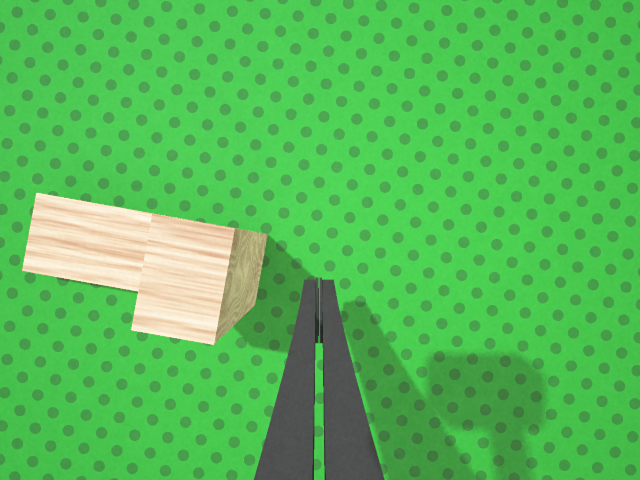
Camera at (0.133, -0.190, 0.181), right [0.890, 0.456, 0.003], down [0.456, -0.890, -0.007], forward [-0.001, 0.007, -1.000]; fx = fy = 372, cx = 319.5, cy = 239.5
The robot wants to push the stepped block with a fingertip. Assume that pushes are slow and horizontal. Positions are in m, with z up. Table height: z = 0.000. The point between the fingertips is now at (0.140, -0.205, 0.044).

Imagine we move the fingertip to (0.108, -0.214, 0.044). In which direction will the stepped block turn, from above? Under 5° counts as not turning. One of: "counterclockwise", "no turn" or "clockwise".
no turn

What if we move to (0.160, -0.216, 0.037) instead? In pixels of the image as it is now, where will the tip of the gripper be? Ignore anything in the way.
(351, 335)

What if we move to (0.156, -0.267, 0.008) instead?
(288, 412)

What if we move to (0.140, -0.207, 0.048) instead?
(316, 294)

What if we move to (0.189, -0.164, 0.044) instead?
(487, 248)
